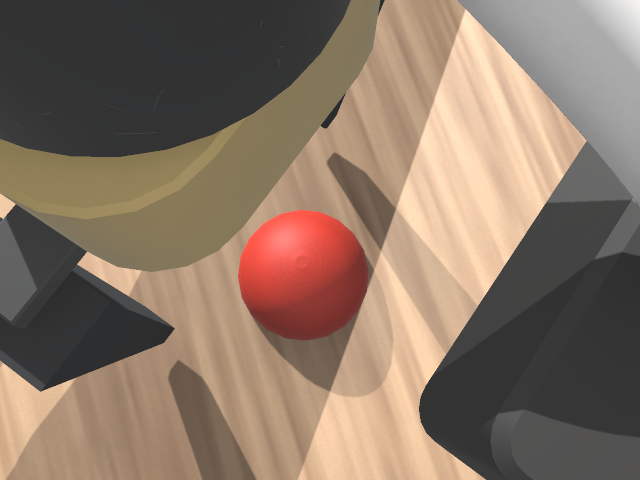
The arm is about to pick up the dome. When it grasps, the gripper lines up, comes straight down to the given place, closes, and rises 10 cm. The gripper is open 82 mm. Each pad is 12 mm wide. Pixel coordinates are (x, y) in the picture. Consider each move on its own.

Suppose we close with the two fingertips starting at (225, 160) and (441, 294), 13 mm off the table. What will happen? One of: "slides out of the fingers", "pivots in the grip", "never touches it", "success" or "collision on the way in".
slides out of the fingers

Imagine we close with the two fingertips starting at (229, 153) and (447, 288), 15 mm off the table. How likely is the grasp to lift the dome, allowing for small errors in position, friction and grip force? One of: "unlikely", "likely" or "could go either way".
unlikely
